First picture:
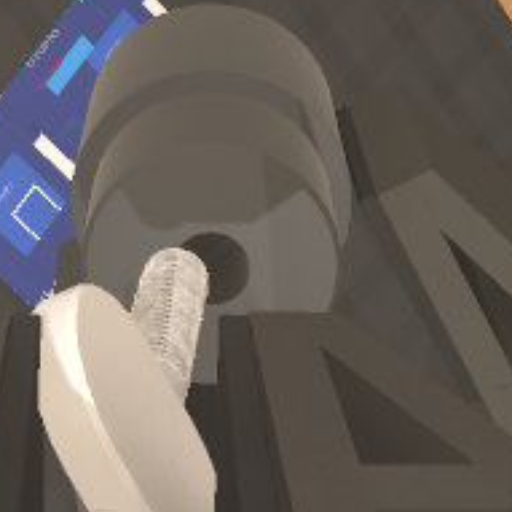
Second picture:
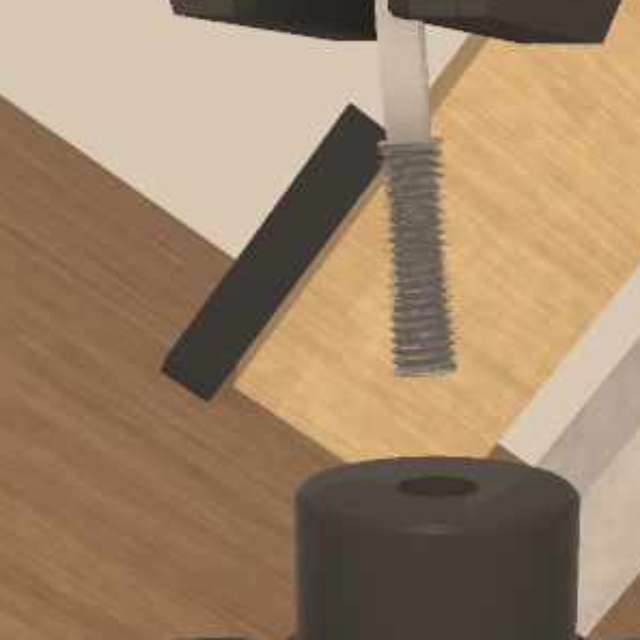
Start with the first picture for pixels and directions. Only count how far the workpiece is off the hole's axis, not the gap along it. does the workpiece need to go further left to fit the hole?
no

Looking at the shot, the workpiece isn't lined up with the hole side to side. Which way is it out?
Left

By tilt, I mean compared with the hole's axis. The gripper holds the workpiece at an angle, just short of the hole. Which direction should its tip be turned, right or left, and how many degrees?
Left, 5 degrees

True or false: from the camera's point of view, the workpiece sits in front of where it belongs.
True
